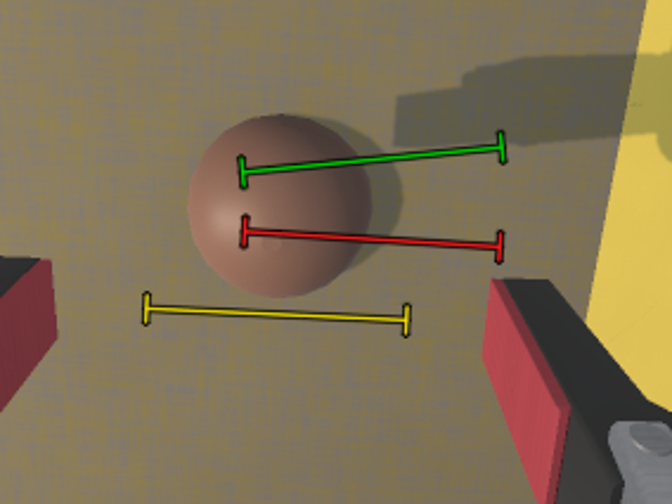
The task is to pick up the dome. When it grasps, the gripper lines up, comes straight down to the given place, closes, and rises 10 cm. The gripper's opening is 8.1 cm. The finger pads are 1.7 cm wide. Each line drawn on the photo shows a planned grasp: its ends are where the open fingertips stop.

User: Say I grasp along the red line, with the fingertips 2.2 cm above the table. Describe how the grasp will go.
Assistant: A finger hits the dome on the way in.
